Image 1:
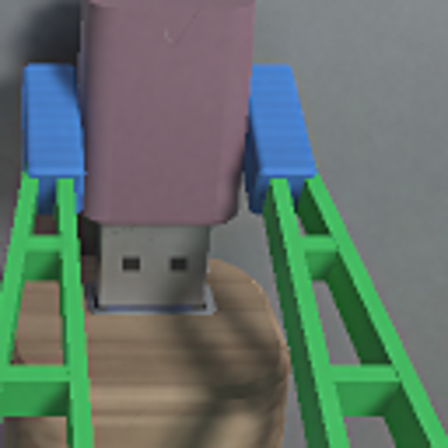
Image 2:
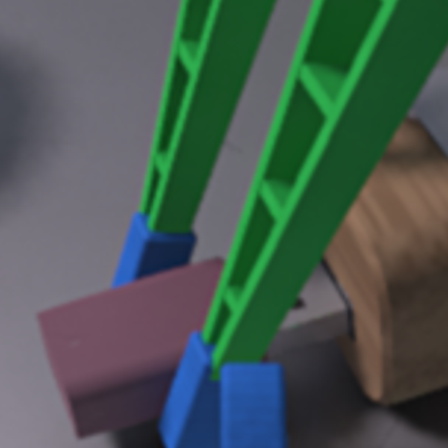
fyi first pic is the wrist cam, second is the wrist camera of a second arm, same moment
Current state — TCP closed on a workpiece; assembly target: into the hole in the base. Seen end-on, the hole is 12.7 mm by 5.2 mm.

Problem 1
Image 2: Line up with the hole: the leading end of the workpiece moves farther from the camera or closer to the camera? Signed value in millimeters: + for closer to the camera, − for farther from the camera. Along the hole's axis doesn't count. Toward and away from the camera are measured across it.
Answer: 0

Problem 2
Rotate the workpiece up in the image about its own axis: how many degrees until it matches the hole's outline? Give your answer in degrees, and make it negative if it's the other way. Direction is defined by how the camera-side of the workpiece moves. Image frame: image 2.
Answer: 0

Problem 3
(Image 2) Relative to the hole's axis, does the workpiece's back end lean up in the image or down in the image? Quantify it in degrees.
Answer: 0°

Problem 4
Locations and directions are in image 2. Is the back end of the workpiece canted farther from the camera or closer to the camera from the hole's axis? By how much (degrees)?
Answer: 0°
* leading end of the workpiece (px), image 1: (149, 297)
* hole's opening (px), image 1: (148, 298)
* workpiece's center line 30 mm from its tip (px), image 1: (164, 53)
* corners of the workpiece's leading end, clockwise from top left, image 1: (95, 286), (198, 286), (205, 308), (98, 307)
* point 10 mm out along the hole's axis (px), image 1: (153, 221)
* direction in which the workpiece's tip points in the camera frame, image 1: [0.00, 0.92, 0.38]
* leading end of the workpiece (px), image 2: (332, 290)
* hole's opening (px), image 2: (333, 290)
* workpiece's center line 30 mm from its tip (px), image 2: (109, 359)
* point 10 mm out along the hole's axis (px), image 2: (260, 313)
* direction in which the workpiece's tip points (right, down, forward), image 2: [0.94, -0.30, 0.17]
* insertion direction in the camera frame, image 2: [0.94, -0.30, 0.17]
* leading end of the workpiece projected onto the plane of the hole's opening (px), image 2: (333, 290)
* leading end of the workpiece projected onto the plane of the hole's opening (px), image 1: (149, 298)
